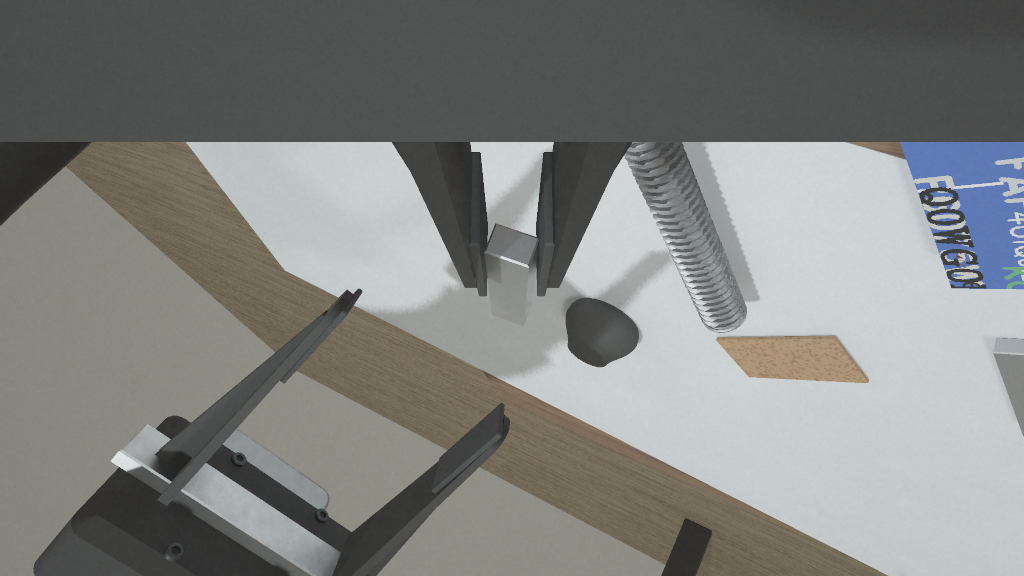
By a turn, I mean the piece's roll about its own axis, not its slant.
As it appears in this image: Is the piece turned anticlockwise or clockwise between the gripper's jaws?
Clockwise
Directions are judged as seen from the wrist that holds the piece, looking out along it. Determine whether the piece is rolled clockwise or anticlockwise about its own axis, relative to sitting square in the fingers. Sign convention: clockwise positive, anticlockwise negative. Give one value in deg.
19.9
